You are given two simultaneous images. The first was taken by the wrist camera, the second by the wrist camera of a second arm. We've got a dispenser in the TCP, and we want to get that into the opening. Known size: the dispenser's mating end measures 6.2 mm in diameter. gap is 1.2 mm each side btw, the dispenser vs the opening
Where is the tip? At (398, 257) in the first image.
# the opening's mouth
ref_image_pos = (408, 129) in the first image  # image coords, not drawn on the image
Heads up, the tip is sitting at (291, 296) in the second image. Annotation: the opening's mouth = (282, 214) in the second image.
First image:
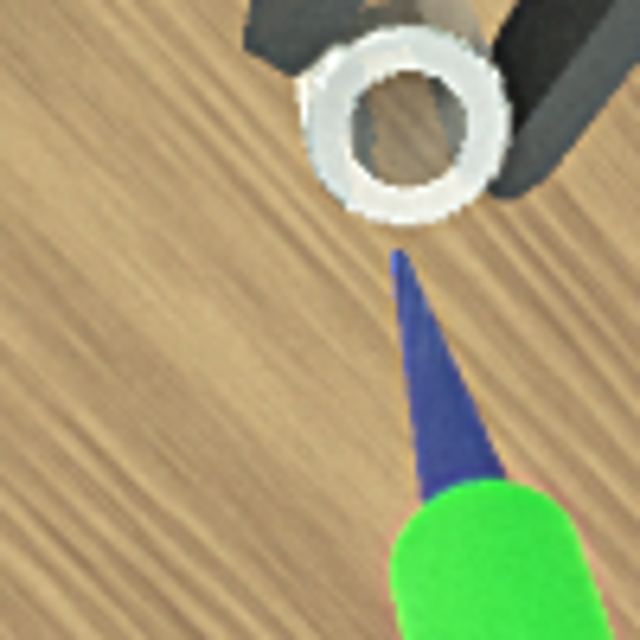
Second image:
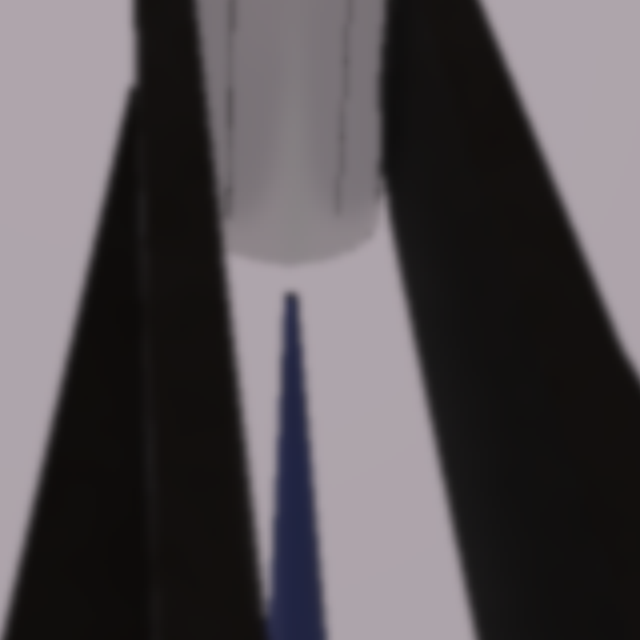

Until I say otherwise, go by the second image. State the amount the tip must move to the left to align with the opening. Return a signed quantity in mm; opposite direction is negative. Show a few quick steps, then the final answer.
Tip at (291, 296), opening at (282, 214)
Gap along the axis ≈ 11.5 mm
Pushed straight in, it lands at (296, 177)
Its miss has a component of 12.1 px to the right
Scale that way ≈ 12.73 px/mm
Offset = 12.1 / 12.73 = 1.0 mm
Answer: 1.0
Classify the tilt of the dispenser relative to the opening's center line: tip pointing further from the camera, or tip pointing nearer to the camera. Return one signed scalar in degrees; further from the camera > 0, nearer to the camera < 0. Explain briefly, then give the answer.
Tip at (291, 296)
30 mm back along its center line: (296, 567)
If it were straight, that would be at (280, 572)
The difference has a component of 6.2 px further from the camera
At about 7.9 px/mm, that's 6.2 / 7.9 = 0.8 mm
Its tail end leans asin(0.8 / 30) = 2° that way, so its tip points nearer to the camera
Answer: -2
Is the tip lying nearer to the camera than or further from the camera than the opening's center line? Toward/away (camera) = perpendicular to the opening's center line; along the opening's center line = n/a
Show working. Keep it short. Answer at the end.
The second image: tip at (291, 296), opening at (282, 214)
The first image: tip at (398, 257), opening at (408, 129)
Let g be the gap along the axis, d the offset away from the second image's camera, and s the offset to the right in the second image
s ≈ 1.0 mm
In the second image it looks 6.8 mm out along the axis: 0.85 g - 0.53 d = 6.8
In the first image it looks 8.2 mm out along the axis: 0.31 g + 0.73 d + 0.61 s = 8.2
Solving: g = 11.5 mm, d = 5.5 mm
Answer: further
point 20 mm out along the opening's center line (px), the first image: (432, 222)
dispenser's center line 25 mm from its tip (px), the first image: (442, 412)
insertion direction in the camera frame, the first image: [-0.05, -0.48, 0.87]
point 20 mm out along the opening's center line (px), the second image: (275, 421)
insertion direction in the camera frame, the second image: [-0.01, -0.90, -0.43]
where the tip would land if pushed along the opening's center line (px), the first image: (386, 203)
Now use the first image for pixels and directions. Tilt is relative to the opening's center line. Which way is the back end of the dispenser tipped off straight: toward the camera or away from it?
The back end is tipped away from the camera.
